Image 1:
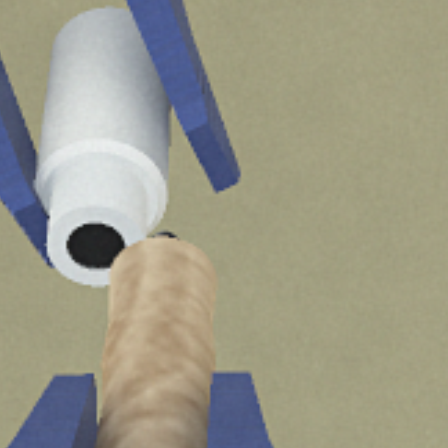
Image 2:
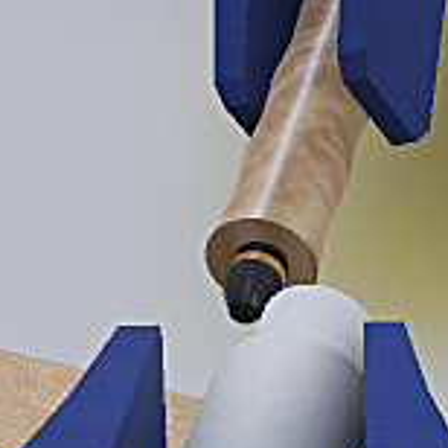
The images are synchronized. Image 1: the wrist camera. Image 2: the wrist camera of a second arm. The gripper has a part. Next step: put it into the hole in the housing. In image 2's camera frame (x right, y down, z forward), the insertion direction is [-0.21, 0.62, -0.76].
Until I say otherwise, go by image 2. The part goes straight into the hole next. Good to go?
No. Shift the part 5.1 mm right and 2.3 mm toward the camera. Then push it straight in.
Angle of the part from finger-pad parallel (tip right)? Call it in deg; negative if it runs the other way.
-0.1
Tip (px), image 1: (164, 242)
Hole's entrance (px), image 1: (96, 246)
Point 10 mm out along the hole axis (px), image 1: (89, 326)
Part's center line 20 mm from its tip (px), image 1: (157, 404)
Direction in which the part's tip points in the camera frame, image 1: [-0.03, -0.61, 0.79]
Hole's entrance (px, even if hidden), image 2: (318, 330)
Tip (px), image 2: (243, 313)
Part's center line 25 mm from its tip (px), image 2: (320, 100)
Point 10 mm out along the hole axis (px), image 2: (350, 240)
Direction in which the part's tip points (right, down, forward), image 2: [-0.19, 0.65, -0.74]
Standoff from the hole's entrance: 1.5 mm
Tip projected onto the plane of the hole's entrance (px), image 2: (237, 326)
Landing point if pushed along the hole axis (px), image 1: (165, 231)
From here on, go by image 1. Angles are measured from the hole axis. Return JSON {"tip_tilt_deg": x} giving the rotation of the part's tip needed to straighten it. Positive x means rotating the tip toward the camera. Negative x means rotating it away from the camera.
{"tip_tilt_deg": 2.2}
